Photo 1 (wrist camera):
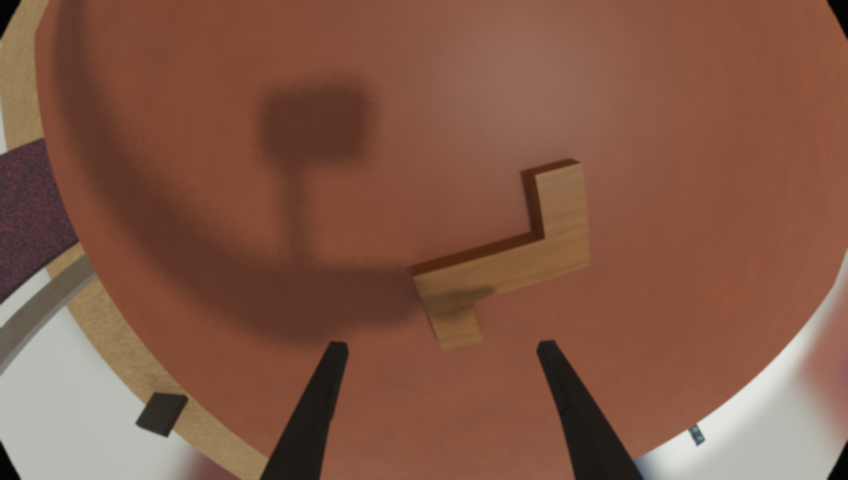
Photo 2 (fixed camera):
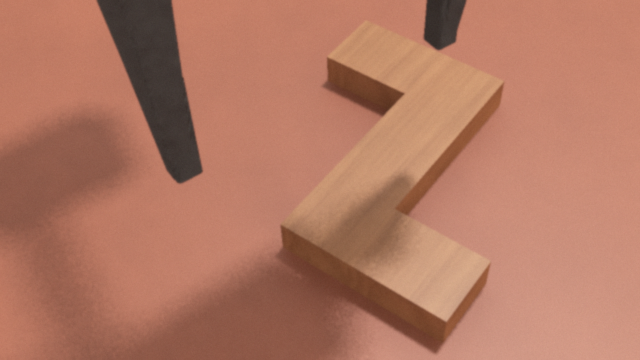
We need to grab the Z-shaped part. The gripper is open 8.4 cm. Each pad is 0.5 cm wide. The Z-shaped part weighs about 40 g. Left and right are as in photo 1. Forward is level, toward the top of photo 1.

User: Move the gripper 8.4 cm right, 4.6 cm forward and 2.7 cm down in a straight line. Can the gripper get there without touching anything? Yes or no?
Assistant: Yes
